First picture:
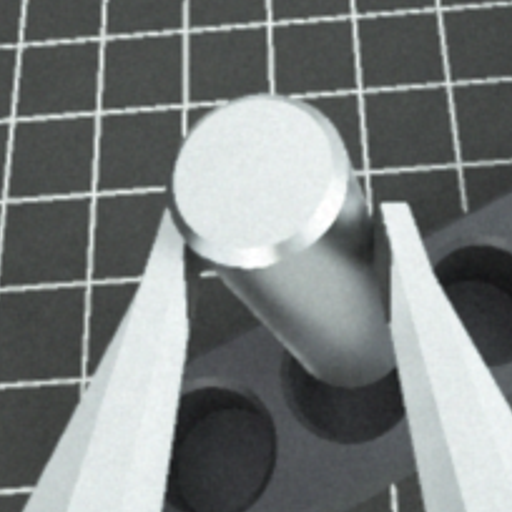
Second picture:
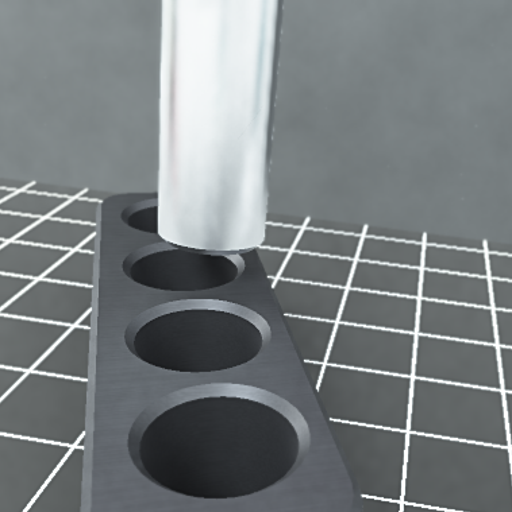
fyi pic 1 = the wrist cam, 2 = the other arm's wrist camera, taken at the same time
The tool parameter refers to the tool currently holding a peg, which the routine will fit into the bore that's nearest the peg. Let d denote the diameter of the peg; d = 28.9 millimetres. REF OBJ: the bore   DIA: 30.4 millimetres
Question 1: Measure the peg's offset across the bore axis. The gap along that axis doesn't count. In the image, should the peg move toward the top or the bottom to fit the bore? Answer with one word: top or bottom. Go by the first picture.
bottom
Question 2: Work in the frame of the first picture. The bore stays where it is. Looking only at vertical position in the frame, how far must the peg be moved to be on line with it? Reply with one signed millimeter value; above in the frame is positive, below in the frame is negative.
-8.6 mm
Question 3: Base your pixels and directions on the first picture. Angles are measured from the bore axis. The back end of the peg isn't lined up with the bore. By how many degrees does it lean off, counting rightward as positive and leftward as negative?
-6°
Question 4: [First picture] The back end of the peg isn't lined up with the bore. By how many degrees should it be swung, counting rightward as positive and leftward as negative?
+6°
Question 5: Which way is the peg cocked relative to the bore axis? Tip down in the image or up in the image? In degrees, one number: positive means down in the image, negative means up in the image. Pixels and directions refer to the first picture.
1
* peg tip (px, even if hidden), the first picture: [351, 328]
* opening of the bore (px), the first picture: [348, 372]
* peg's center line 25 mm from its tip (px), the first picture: [334, 300]
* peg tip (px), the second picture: [211, 240]
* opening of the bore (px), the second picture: [184, 263]
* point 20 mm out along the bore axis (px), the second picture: [182, 197]
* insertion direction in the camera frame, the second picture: [-0.08, 0.87, 0.49]
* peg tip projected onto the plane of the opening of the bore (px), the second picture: [211, 270]
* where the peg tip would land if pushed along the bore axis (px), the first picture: [353, 337]
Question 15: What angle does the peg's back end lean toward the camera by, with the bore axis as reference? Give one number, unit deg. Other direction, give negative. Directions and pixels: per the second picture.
-6
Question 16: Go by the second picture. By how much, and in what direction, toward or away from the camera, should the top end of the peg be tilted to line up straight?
6° toward the camera
